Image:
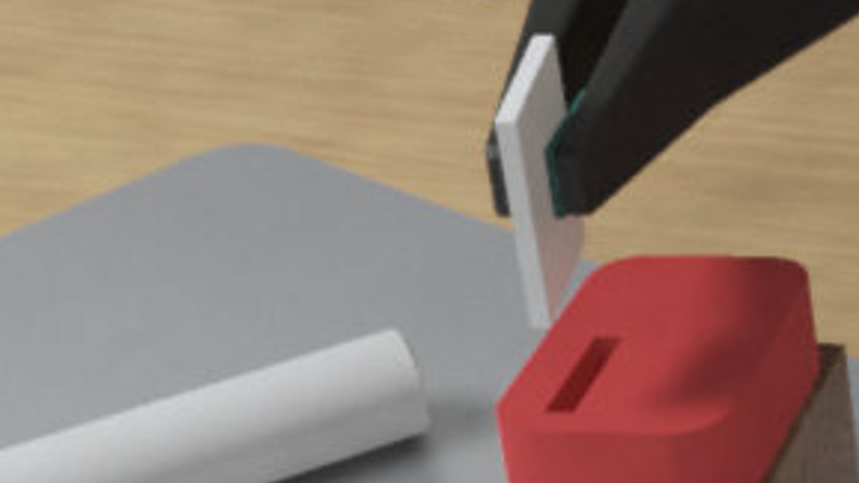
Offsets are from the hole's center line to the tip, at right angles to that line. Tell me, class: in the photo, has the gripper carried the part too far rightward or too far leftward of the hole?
It has carried it too far leftward.
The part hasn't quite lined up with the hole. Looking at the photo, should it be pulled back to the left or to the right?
It should be pulled back to the right.
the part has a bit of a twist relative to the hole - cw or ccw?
ccw
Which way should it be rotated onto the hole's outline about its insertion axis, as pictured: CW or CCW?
CW
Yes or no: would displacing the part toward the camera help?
No
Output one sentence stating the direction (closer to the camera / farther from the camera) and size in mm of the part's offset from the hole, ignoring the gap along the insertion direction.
The part is 3.6 mm closer to the camera.
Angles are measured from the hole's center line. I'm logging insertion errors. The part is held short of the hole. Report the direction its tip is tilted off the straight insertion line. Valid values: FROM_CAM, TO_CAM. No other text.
FROM_CAM
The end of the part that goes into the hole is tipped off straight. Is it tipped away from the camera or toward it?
away
